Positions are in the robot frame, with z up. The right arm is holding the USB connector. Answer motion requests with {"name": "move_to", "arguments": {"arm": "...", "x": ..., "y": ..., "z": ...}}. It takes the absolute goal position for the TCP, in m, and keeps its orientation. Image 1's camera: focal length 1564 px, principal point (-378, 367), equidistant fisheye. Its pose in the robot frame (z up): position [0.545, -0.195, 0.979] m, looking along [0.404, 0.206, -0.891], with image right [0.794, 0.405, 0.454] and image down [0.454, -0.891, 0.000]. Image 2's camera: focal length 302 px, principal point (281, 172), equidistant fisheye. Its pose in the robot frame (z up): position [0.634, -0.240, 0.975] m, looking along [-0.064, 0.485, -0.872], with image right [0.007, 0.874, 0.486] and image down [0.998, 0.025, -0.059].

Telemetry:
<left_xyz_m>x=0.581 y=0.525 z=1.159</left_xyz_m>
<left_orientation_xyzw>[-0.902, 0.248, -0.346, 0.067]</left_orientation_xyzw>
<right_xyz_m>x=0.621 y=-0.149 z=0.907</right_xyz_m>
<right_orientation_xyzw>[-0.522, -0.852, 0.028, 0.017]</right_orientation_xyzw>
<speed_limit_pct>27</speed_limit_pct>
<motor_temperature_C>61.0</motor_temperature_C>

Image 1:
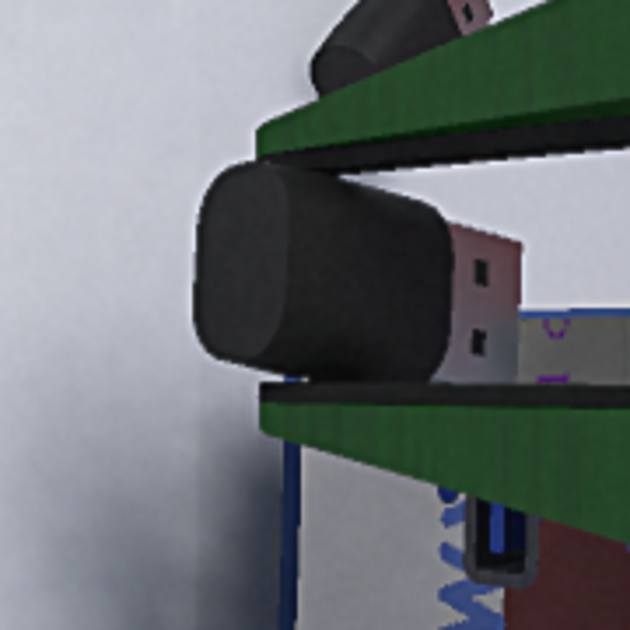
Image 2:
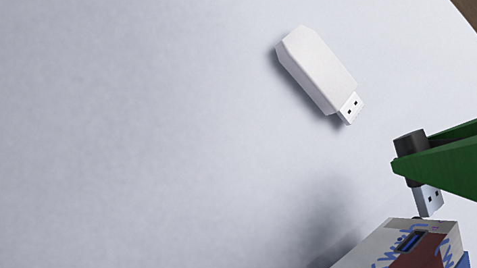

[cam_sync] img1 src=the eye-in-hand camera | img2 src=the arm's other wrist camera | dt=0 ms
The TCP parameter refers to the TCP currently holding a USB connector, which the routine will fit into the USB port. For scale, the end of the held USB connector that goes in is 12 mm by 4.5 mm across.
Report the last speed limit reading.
27%
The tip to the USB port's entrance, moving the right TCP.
{"name": "move_to", "arguments": {"arm": "right", "x": 0.631, "y": -0.160, "z": 0.905}}
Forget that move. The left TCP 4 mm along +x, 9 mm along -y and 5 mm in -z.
{"name": "move_to", "arguments": {"arm": "left", "x": 0.585, "y": 0.516, "z": 1.154}}
